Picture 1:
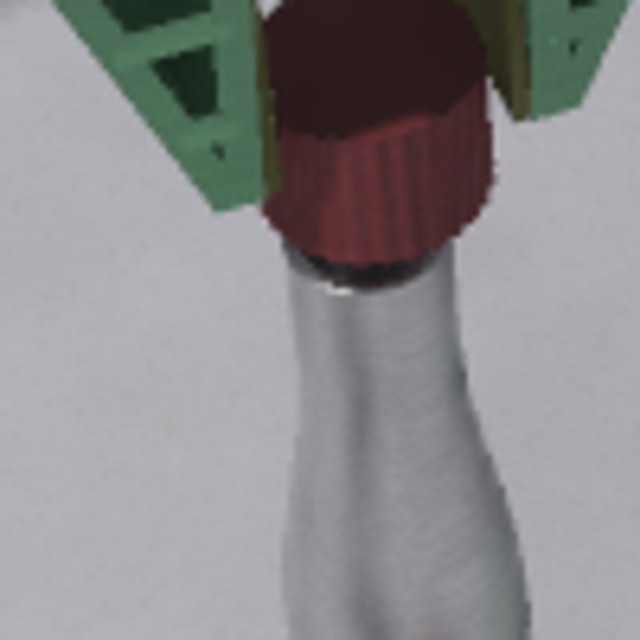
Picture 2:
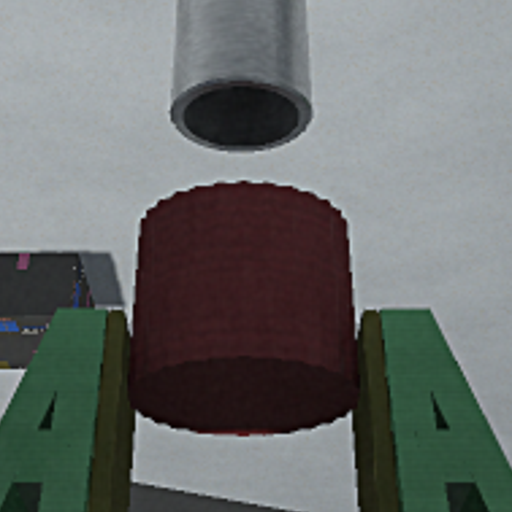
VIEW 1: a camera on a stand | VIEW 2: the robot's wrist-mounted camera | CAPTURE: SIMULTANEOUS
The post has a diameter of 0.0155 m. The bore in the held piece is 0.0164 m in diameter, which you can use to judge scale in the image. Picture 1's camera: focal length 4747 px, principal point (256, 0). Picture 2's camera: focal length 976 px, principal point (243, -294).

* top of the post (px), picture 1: (365, 231)
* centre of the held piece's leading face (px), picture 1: (374, 179)
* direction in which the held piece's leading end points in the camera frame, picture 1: [0.09, 0.75, 0.66]
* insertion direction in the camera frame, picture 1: [0.09, 0.75, 0.66]
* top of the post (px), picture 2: (241, 118)
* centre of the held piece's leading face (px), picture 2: (243, 231)
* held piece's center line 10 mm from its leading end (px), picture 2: (243, 340)
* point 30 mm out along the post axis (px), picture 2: (240, 456)
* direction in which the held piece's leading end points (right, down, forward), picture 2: [0.00, -0.62, 0.79]
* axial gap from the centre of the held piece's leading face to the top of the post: 10 mm
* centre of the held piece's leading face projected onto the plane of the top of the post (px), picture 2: (243, 137)
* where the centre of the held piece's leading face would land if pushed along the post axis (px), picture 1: (383, 260)

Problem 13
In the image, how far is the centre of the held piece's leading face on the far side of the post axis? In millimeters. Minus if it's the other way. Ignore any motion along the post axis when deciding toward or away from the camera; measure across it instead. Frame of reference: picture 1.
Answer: -4

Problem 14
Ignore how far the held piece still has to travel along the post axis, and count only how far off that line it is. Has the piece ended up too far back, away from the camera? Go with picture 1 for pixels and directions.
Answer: No
